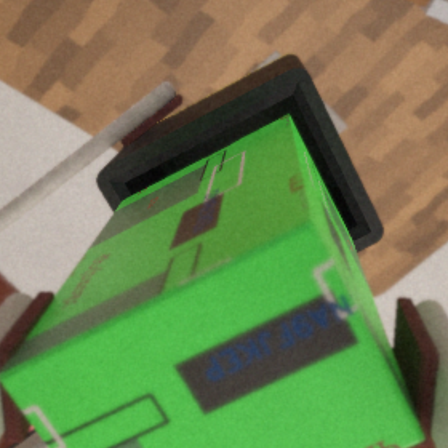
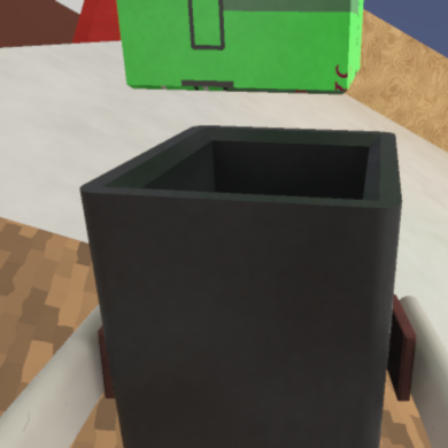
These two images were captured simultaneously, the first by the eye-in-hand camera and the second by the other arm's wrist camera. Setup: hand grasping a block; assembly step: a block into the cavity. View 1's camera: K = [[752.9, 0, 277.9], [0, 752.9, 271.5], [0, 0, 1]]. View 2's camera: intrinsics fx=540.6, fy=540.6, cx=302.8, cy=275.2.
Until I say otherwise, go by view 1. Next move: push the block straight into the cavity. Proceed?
Yes. It's lined up and straight, so slide it straight in.

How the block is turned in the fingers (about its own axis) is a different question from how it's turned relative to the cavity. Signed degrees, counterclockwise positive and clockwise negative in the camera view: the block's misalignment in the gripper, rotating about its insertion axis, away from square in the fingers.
29°
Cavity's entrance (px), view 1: (242, 206)
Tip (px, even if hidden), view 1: (238, 219)
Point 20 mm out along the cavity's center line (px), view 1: (239, 235)
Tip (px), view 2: (264, 78)
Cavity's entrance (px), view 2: (269, 154)
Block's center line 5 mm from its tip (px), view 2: (263, 41)
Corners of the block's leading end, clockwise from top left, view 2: (133, 88), (212, 68), (356, 71), (342, 94)
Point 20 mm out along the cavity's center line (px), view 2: (267, 11)
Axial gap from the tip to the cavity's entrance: 11.1 mm
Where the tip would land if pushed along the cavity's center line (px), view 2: (265, 154)
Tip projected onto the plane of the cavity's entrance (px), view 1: (240, 204)
